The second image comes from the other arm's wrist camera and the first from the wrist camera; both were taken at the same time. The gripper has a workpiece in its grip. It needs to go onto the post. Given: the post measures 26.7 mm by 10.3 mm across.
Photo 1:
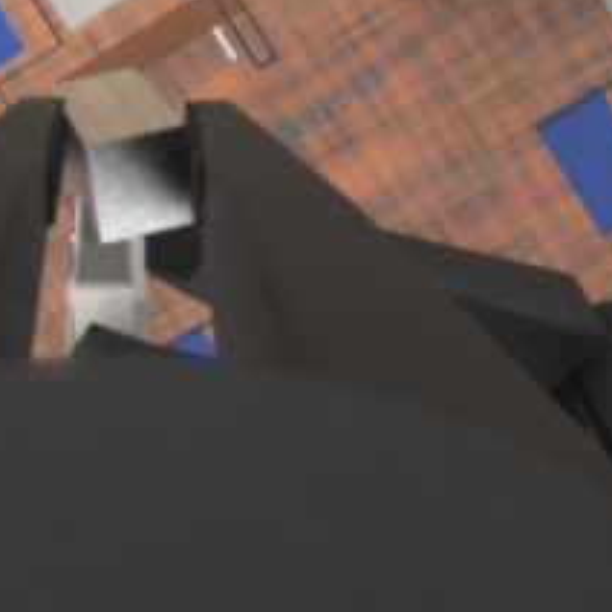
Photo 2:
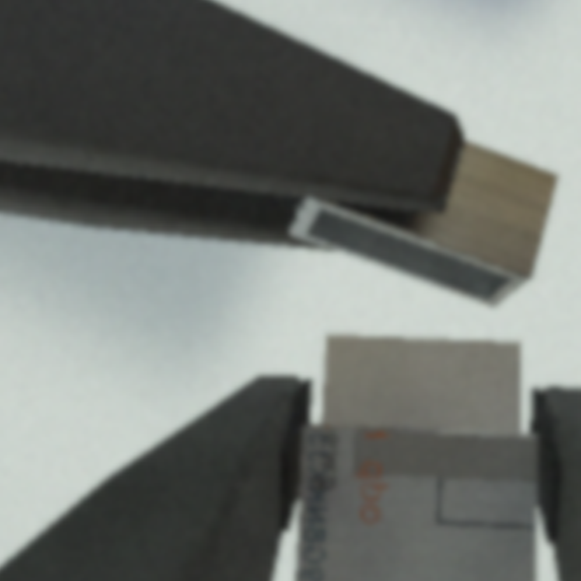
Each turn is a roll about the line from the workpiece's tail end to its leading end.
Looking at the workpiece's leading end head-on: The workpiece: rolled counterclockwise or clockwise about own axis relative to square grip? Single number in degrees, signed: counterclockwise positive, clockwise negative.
-13.8
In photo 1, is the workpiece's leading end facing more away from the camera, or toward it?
away
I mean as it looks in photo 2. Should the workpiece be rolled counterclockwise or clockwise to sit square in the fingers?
counterclockwise
